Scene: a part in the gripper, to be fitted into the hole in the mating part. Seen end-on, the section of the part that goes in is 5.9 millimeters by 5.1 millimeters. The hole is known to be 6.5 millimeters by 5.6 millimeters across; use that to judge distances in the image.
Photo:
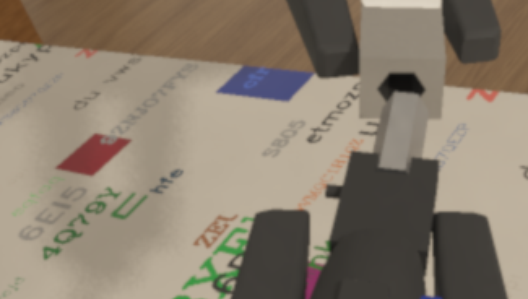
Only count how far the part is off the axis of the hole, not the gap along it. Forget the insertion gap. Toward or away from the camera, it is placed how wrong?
Too much toward the camera
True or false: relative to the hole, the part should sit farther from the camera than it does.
True
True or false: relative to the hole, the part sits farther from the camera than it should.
False
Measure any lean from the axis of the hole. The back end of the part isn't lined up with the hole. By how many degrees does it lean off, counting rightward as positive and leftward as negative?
-7.7°
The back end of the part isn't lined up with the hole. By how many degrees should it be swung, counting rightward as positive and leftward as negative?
+7.7°
